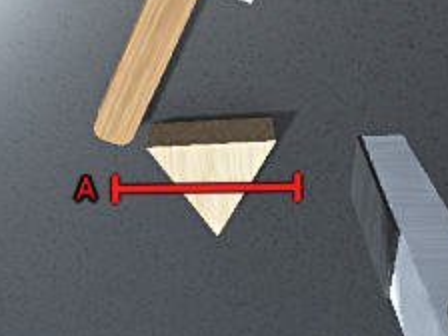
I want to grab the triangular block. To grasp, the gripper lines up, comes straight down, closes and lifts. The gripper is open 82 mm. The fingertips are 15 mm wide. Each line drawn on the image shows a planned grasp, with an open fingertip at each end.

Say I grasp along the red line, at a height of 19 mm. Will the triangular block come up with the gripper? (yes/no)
no
